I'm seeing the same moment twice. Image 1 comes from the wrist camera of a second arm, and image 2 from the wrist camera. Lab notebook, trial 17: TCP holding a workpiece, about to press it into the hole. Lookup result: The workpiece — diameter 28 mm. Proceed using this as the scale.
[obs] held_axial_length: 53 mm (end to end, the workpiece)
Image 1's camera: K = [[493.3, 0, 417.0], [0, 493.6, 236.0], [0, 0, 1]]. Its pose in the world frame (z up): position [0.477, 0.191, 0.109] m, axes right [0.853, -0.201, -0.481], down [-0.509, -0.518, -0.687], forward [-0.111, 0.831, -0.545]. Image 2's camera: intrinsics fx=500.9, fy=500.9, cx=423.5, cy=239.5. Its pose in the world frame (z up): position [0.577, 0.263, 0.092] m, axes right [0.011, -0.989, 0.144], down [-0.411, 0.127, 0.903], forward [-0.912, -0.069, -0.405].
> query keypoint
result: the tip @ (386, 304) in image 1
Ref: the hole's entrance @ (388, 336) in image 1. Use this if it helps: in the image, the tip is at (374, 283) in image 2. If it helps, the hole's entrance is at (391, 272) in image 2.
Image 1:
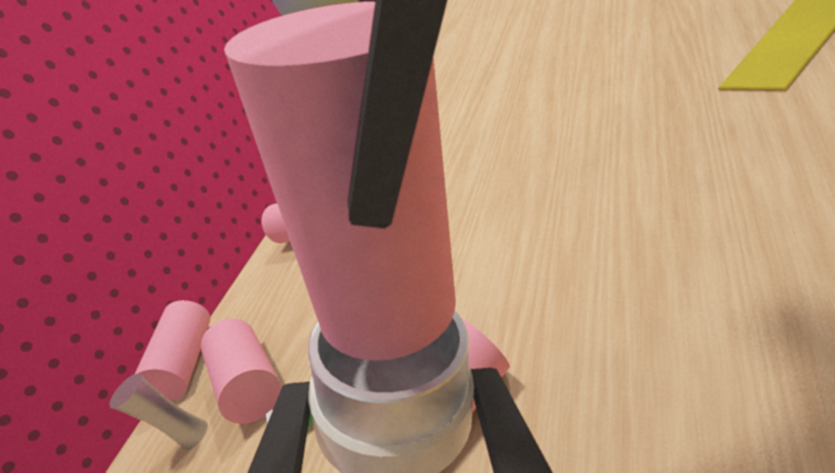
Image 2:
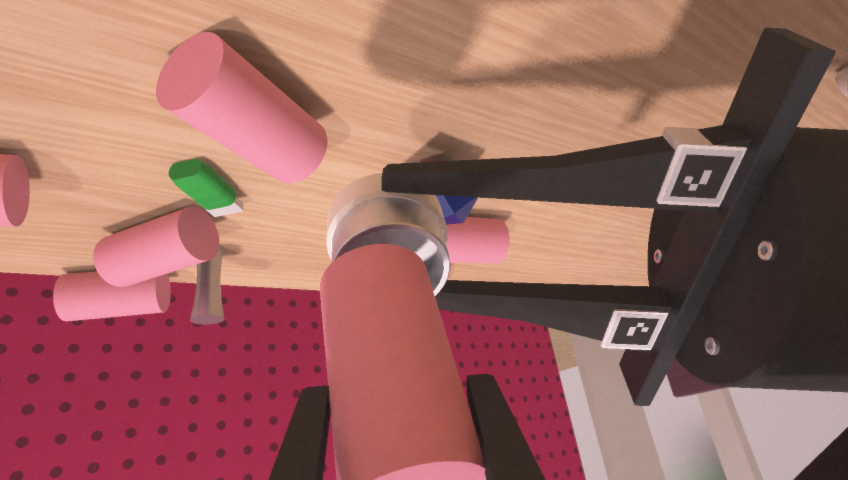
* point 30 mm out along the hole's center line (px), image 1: (381, 202)
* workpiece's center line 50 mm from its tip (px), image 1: (333, 54)
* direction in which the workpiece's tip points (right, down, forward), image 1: [0.11, 0.79, 0.61]
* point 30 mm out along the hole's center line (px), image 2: (402, 360)
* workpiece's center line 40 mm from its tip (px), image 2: (403, 428)
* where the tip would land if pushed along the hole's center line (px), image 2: (373, 272)
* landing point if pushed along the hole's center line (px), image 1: (387, 320)

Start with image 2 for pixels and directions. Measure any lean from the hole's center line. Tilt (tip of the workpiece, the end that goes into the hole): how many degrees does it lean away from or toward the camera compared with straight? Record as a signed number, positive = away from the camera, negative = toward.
-6.6°

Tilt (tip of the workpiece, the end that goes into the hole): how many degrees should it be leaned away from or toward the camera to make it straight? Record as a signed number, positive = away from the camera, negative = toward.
6.6°

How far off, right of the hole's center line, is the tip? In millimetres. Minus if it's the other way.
-5

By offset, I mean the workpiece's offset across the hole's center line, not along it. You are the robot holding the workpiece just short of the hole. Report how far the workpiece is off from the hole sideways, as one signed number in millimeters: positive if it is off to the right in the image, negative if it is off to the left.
-5 mm

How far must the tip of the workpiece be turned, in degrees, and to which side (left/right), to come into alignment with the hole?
4.6 degrees, right

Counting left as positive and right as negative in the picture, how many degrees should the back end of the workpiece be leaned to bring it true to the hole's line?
4.6°

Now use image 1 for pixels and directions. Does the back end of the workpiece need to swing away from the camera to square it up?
Yes

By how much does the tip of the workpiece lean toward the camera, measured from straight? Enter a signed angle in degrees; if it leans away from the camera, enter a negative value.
-5.1°
